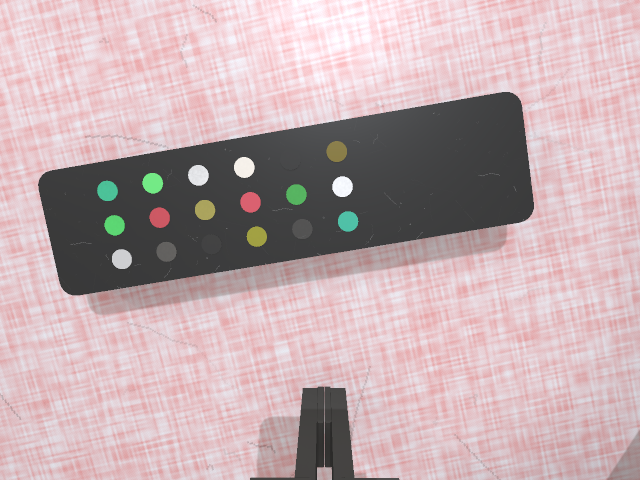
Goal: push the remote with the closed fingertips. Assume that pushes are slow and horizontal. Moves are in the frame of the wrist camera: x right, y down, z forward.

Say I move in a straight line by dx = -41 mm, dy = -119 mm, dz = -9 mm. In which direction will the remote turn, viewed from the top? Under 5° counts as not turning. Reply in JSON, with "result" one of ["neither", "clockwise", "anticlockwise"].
{"result": "clockwise"}

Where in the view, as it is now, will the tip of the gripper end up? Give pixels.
(212, 93)

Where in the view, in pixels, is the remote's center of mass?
(287, 197)
